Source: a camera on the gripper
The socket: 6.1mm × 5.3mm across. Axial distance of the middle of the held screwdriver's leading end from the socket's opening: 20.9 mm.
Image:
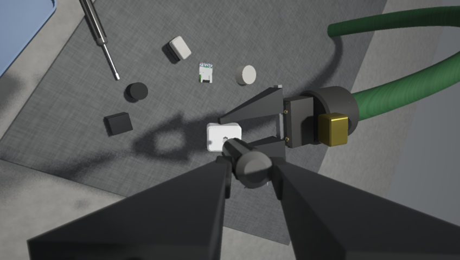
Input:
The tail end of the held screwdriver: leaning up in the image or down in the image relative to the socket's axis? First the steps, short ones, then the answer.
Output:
Tip at [225, 141]
50 mm back along its center line: [231, 147]
If it were straight, that would be at [230, 156]
The difference has a component of 9.6 px up in the image
At about 1.24 px/mm, that's 9.6 / 1.24 = 7.7 mm
Its tail end leans asin(7.7 / 50) = 9° that way, so its tip points down in the image
So: up
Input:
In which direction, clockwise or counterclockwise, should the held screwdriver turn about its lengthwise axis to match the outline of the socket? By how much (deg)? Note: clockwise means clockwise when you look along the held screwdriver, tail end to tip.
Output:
Unclear from this view: somewhere between 11° clockwise and 34° counterclockwise. A closer look or another angle would help.
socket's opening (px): [225, 139]
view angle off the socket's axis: 15°
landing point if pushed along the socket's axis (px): [223, 136]
